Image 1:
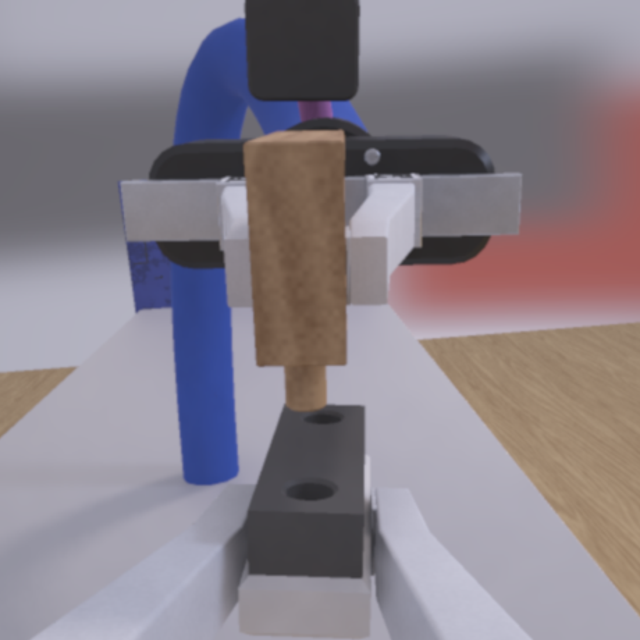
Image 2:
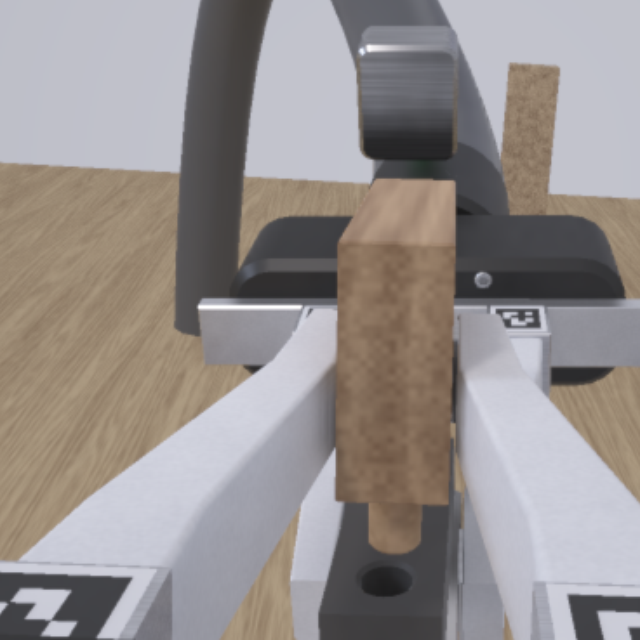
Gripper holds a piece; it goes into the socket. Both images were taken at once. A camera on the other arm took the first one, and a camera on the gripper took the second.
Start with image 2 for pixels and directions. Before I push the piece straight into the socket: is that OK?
Not yet. Tilt the piece's tail end 2° left and 4° toward the camera, pivoting on its leading end. Shift the piece 1.0 mm left and 12.5 mm away from the camera. Then push it straight in.
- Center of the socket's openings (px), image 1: (316, 448)
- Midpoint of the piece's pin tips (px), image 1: (310, 371)
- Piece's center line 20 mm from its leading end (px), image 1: (307, 279)
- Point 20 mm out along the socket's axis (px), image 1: (317, 353)
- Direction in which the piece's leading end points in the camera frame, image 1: [0.02, 0.94, 0.33]
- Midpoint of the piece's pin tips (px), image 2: (401, 482)
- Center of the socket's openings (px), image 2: (397, 511)
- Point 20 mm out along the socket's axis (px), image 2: (394, 412)
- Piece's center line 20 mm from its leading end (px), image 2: (404, 370)
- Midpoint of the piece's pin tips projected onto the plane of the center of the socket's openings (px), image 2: (403, 550)
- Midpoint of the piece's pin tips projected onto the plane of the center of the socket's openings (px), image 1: (310, 428)

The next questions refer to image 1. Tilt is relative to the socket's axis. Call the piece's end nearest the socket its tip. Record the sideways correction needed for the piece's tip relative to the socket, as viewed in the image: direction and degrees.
Left, 2°
